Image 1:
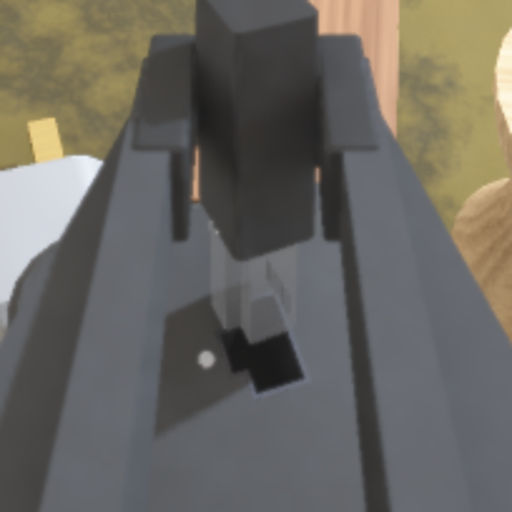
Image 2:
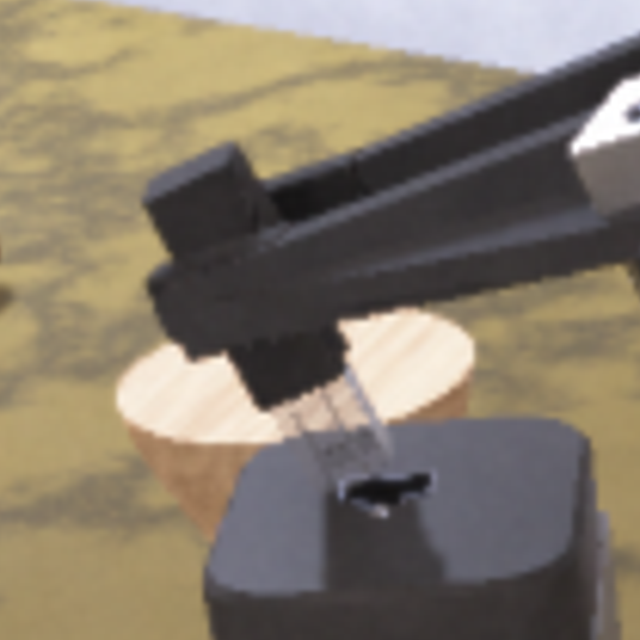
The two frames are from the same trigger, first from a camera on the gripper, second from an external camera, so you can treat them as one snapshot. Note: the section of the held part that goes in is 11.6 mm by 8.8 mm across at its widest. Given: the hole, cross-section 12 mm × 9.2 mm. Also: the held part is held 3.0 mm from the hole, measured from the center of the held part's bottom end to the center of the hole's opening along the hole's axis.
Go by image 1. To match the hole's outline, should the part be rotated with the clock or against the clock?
with
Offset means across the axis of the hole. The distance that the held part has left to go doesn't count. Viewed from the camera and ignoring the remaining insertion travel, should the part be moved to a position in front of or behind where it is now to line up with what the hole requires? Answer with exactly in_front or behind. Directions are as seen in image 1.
in_front
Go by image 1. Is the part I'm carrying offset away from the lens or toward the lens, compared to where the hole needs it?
It's offset away from the lens.
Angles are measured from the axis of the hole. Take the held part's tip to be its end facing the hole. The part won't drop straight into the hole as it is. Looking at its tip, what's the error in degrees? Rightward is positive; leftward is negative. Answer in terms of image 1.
+13°
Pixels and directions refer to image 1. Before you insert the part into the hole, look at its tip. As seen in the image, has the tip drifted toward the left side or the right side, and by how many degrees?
The right side, 13 degrees
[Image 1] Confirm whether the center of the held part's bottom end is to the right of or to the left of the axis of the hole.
Left
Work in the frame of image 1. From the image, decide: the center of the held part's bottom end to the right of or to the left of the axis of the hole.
Left
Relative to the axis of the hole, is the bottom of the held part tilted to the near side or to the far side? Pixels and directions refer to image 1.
Near side
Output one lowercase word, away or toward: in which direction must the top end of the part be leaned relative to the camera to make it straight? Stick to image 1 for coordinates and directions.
toward
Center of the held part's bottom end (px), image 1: (255, 306)
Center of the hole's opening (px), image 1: (265, 342)
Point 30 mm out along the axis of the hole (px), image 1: (303, 227)
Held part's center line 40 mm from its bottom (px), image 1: (255, 56)
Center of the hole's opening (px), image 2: (387, 487)
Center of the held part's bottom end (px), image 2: (356, 471)
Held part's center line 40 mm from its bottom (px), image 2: (218, 223)
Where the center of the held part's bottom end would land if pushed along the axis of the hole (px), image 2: (359, 490)
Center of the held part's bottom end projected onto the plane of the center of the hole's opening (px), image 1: (252, 316)
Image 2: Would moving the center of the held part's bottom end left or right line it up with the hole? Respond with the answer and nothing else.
Right
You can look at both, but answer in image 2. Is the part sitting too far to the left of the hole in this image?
Yes
